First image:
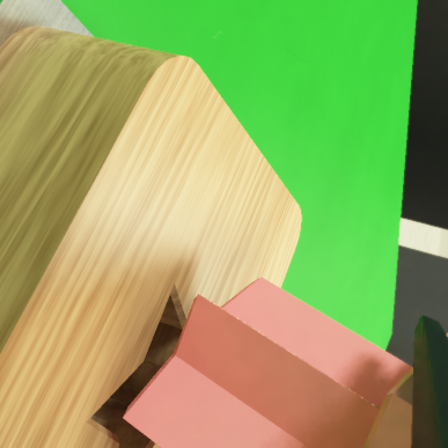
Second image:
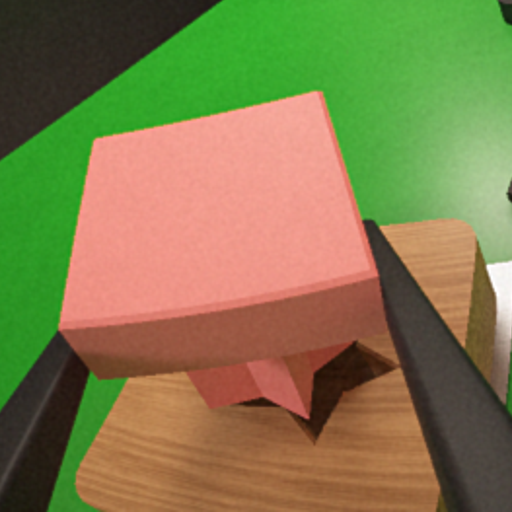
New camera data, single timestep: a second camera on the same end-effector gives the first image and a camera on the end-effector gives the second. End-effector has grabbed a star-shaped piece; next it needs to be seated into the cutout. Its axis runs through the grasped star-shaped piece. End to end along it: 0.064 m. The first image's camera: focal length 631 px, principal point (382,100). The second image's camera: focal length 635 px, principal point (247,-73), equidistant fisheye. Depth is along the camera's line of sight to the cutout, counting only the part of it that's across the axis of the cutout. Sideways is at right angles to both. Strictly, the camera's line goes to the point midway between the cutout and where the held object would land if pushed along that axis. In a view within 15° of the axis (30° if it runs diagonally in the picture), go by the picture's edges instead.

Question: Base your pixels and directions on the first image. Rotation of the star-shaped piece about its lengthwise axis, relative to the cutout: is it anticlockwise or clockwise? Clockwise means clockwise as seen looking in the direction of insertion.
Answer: anticlockwise
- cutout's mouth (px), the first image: (161,388)
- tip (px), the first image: (196,354)
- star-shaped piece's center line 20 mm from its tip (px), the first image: (272,406)
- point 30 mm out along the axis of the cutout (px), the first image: (291,436)
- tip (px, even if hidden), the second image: (274,360)
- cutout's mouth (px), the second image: (312,366)
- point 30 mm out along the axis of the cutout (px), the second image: (264,303)
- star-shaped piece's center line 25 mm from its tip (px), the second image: (252,309)
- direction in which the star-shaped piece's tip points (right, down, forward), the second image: [0.23, 0.91, 0.34]
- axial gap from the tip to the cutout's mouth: 5.0 mm
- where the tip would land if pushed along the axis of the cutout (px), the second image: (281,369)
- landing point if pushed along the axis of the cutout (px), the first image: (176,347)
